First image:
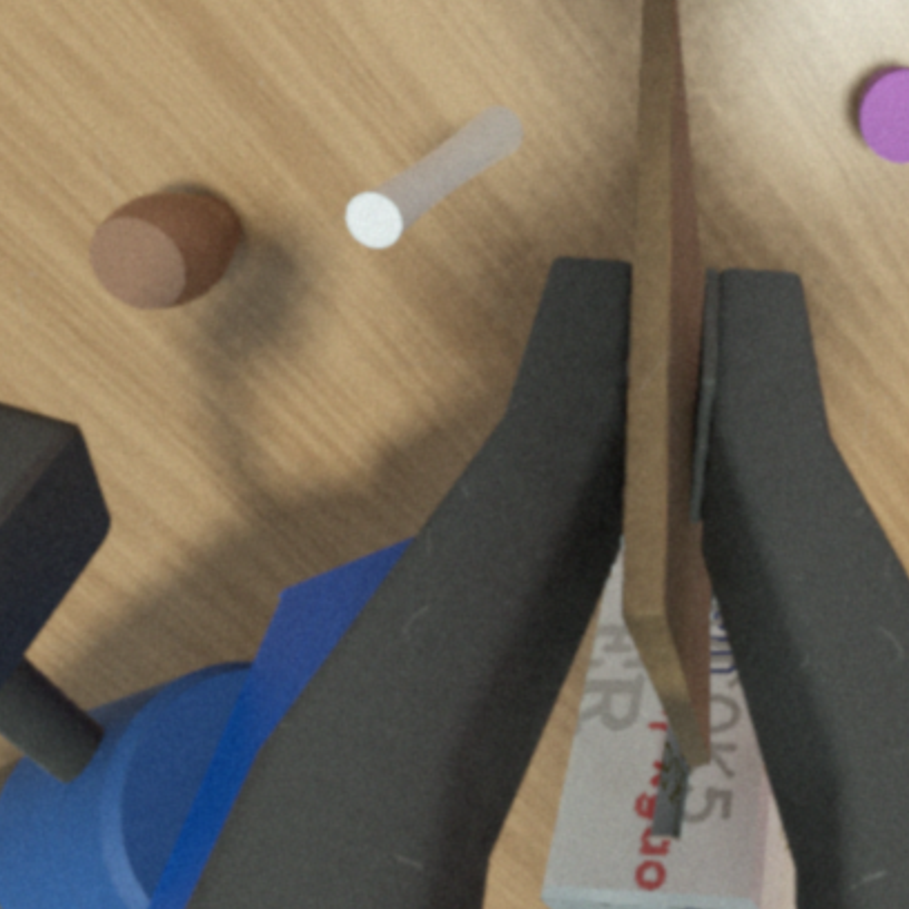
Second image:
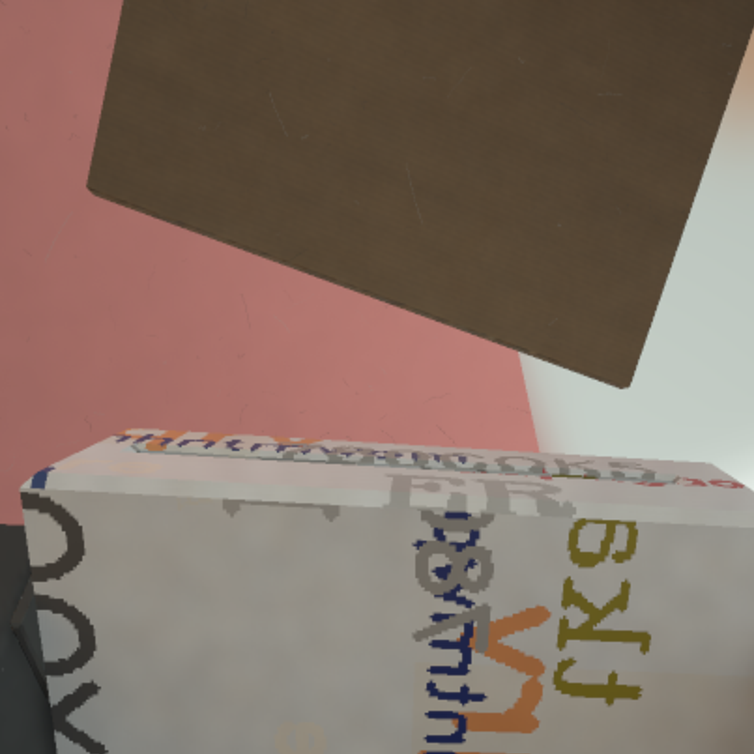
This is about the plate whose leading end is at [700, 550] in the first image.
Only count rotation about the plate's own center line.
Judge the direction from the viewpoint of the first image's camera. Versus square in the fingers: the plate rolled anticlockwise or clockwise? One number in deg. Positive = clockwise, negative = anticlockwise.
-2.1
